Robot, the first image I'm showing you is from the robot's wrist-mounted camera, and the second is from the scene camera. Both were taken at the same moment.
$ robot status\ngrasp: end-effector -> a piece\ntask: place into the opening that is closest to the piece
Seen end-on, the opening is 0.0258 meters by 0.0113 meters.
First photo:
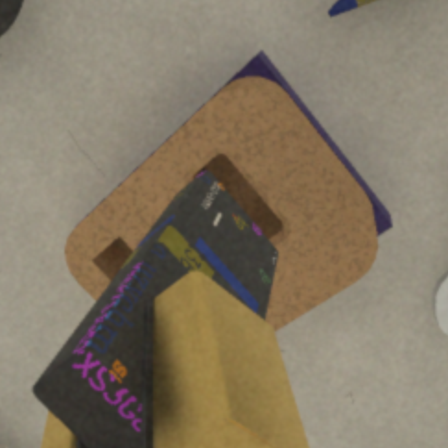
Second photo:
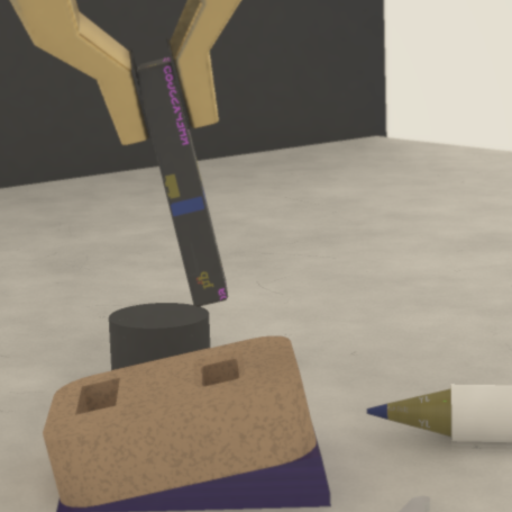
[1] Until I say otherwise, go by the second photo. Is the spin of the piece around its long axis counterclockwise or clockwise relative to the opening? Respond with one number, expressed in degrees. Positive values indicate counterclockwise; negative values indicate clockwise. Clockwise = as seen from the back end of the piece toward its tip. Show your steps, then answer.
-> Across its tip, its midline runs from [196, 297] to [225, 291]
Matched to the opening, that would run from [196, 297] to [225, 291]
So it's rolled about 0°
Final answer: 0
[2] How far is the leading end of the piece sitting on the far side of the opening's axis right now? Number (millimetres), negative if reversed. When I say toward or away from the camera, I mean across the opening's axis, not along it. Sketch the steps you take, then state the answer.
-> The second photo: tip at [210, 294], opening at [218, 368]
The first photo: tip at [227, 225], opening at [236, 205]
Let g be the gap along the axis, d the offset away from the second photo's camera, and s the offset to the right in the second photo
s ≈ 3.0 mm
In the second photo it looks 21.9 mm out along the axis: 0.96 g + 0.29 d = 21.9
In the first photo it looks -0.2 mm across the axis (right is positive): -0.91 d + 0.42 s = -0.2
Solving: g = 22.3 mm, d = 1.6 mm
Final answer: 1.6
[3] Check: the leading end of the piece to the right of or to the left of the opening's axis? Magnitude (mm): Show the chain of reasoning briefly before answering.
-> Tip at [210, 294], opening at [218, 368]
Gap along the axis ≈ 22.4 mm
Pushed straight in, it lands at [228, 364]
Its miss has a component of 9.9 px right
Scale that way ≈ 3.3 px/mm
Offset = 9.9 / 3.3 = 3.0 mm
Final answer: 3.0 mm right
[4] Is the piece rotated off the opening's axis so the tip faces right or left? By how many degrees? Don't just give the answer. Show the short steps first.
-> Tip at [210, 294]
50 mm back along its center line: [171, 133]
If it were straight, that would be at [171, 133]
The difference has a component of 0.0 px left
At about 3.38 px/mm, that's 0.0 / 3.38 = 0.0 mm
Its back end leans asin(0.0 / 50) = 0° that way
Final answer: 0 degrees
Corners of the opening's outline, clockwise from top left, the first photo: [187, 180], [220, 152], [285, 229], [251, 254]
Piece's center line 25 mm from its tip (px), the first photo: [205, 273]
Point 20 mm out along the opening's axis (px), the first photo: [223, 234]
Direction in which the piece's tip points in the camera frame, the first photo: [0.26, -0.49, 0.84]
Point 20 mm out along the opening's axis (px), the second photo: [203, 305]
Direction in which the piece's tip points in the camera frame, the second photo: [0.24, 0.96, 0.14]
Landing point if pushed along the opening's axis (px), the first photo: [241, 193]
